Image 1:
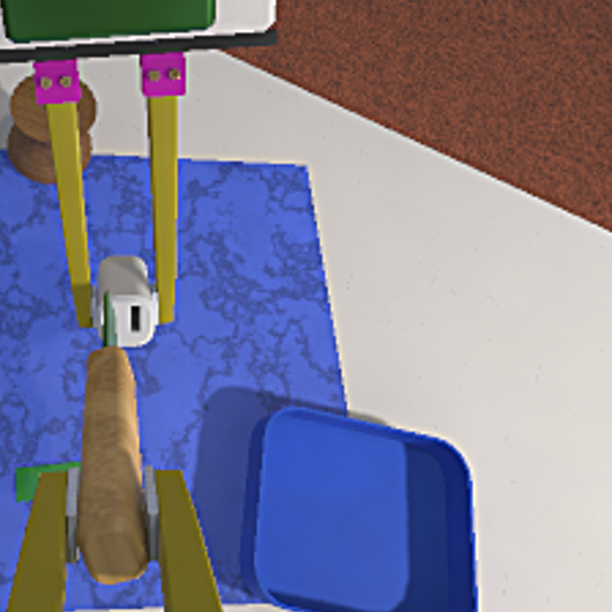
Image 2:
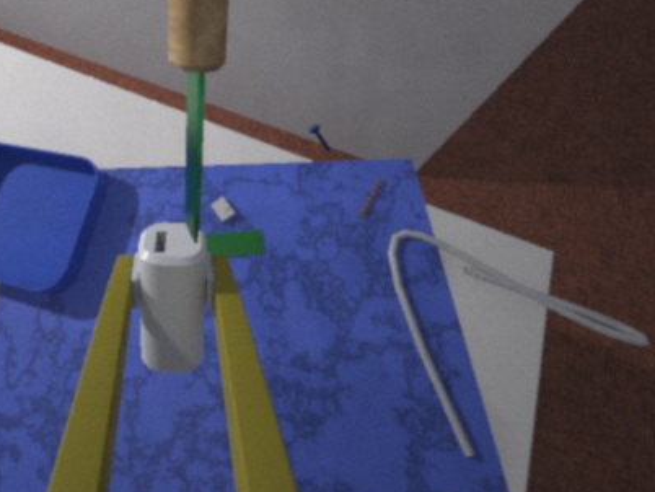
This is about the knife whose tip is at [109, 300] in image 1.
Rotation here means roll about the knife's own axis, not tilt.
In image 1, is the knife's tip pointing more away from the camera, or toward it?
away
